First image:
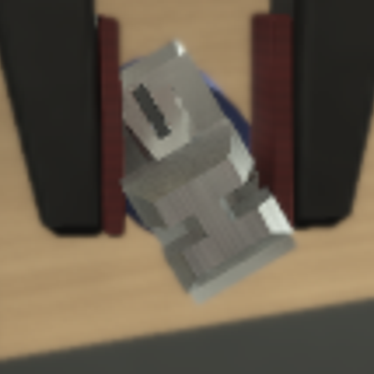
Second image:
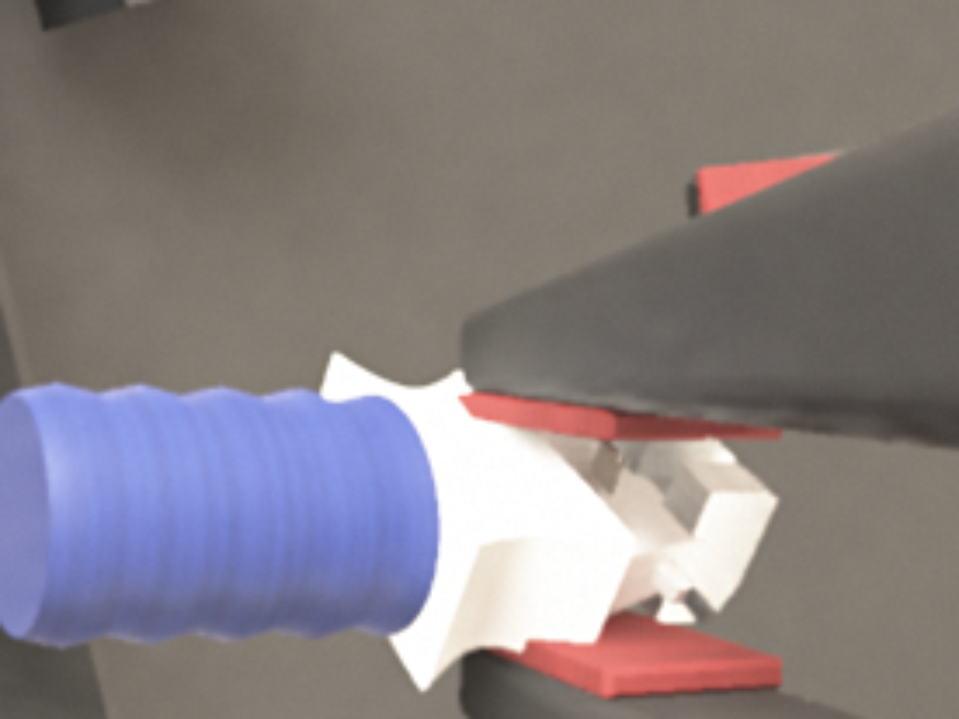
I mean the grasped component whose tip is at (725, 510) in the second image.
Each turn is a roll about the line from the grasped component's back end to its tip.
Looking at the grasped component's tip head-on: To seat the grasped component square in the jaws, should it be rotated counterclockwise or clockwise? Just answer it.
clockwise
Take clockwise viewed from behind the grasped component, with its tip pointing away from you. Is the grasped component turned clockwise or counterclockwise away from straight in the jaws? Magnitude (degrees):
clockwise, 29°
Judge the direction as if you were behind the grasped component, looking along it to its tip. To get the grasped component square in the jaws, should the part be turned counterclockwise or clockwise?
counterclockwise
